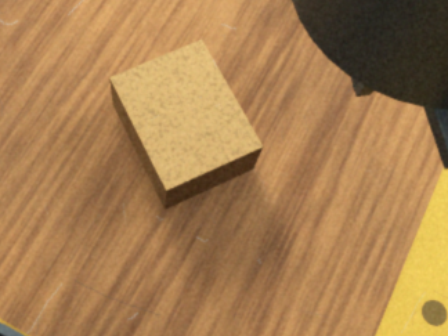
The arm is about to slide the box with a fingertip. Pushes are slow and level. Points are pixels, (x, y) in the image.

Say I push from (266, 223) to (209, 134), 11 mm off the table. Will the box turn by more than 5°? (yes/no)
yes
